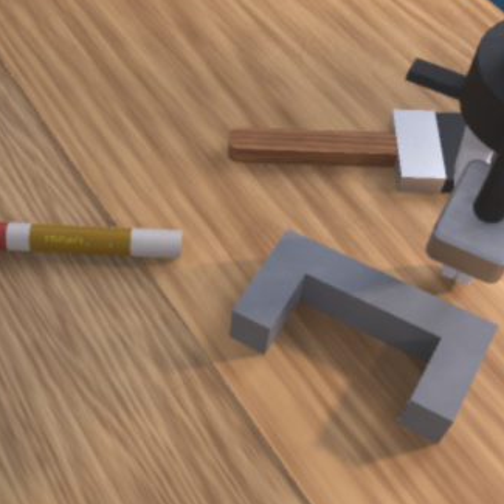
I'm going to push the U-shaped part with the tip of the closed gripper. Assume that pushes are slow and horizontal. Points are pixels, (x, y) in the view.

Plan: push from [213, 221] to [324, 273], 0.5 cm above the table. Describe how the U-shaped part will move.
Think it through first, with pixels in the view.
In the view, it goes mostly right.
The center of mass is at [365, 320]. Projected to the push's height, it's at [362, 328].
The push's line passes above the center of mass.
Pushing right, above the center of mass, turns it clockwise.
Answer: It slides, and turns clockwise by about 10° (seen from above).
